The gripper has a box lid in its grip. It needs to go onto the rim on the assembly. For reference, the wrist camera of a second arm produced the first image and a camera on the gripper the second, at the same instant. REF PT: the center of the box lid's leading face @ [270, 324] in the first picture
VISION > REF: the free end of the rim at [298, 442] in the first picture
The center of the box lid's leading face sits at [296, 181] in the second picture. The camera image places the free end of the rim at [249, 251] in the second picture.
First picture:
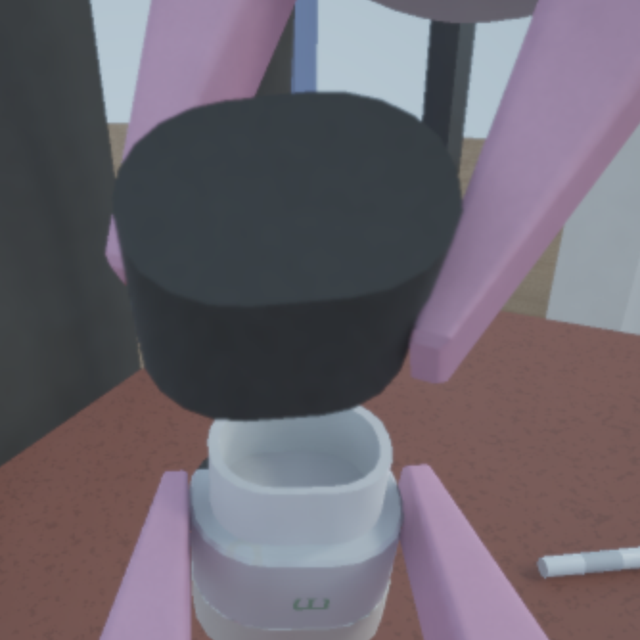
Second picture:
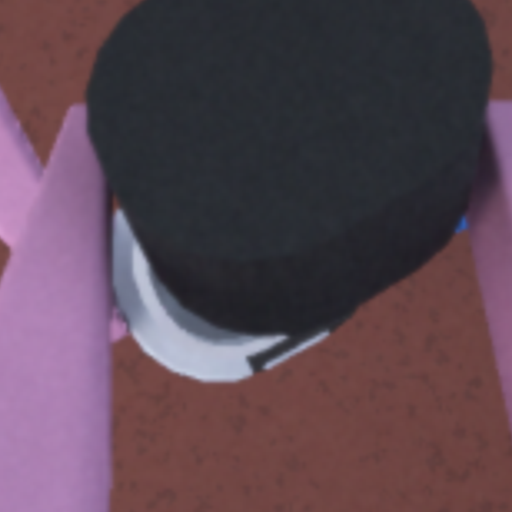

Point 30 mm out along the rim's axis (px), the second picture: [279, 250]
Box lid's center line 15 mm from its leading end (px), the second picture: [287, 114]
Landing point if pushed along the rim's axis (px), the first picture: [264, 465]
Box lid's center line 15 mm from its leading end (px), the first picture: [277, 239]
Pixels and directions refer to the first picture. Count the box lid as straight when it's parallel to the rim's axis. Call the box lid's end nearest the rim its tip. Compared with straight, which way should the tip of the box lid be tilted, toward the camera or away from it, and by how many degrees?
Toward the camera, 20°
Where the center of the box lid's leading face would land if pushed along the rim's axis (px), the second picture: [269, 194]
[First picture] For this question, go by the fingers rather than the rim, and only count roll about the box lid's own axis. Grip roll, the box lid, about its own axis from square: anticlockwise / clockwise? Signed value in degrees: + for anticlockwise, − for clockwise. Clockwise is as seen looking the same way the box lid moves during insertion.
30
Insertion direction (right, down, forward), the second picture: [0.08, 0.16, 0.98]
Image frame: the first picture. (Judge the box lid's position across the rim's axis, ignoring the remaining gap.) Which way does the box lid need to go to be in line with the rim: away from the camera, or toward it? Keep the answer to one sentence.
It needs to go away from the camera.
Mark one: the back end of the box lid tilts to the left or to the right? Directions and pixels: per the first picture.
right
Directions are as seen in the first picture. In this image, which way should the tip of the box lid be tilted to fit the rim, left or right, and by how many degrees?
Right, 2 degrees
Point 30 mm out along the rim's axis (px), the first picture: [313, 258]
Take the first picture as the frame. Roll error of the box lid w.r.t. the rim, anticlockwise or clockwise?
Anticlockwise
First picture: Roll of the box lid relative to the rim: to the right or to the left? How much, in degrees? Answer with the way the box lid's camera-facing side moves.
3° right
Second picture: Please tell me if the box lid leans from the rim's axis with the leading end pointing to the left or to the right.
Right
